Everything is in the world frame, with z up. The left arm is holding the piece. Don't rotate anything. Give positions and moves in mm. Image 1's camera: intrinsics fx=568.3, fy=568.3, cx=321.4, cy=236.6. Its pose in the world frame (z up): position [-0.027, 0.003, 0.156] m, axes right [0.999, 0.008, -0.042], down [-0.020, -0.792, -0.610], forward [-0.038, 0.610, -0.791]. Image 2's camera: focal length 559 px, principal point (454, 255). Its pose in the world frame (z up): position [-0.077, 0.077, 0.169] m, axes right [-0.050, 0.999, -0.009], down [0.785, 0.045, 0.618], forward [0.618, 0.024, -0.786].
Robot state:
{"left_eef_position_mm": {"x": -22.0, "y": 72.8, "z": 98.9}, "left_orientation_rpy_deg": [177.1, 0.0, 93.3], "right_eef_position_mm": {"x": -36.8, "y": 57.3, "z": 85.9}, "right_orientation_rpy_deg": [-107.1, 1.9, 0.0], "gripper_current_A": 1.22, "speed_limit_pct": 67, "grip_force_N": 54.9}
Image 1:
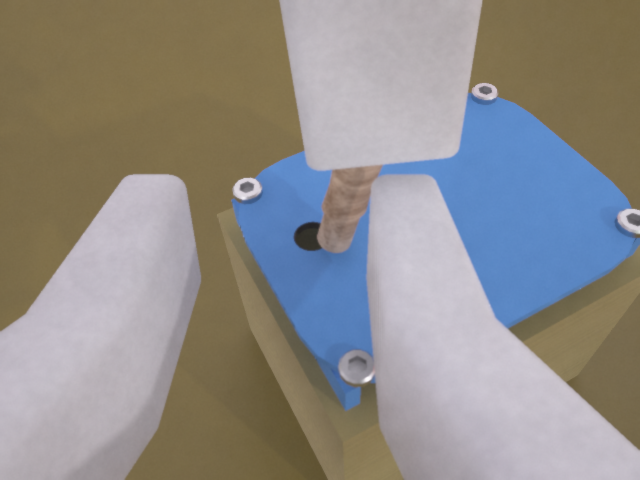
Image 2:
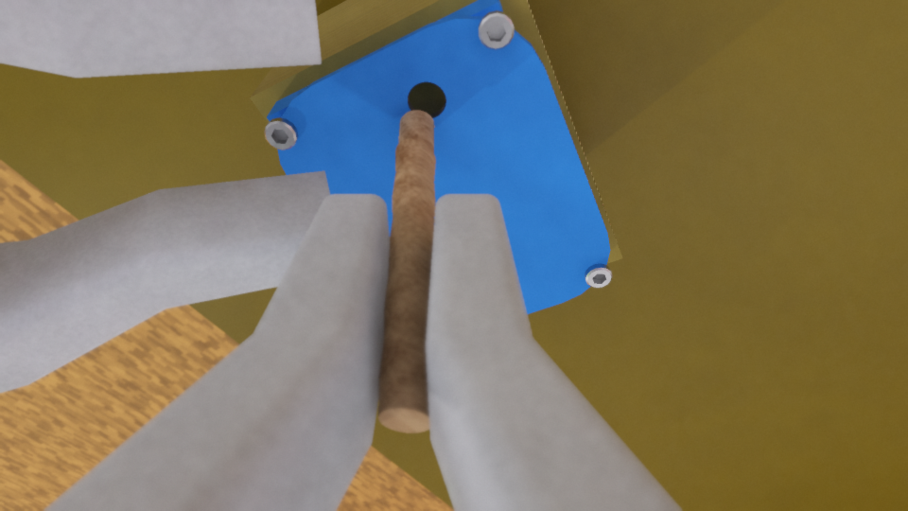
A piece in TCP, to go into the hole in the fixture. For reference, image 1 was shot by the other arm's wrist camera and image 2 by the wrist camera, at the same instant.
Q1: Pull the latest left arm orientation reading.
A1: [177.1, 0.0, 93.3]
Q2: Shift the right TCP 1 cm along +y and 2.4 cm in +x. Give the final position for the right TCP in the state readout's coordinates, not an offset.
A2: {"x": -12.8, "y": 67.3, "z": 85.9}
